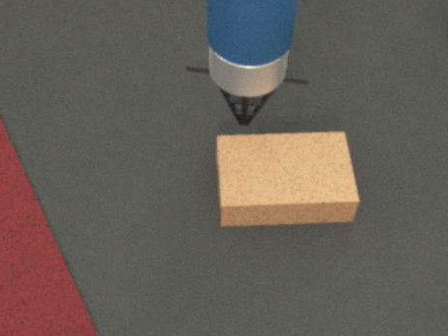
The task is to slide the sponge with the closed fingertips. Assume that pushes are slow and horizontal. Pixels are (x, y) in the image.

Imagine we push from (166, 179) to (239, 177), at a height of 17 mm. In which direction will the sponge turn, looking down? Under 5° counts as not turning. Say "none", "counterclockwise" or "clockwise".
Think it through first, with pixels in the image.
In the image, it goes mostly right.
The center of mass is at (283, 178).
The push's line passes through the center of mass.
Pushing right, through the center of mass, slides it with almost no turn.
Answer: none
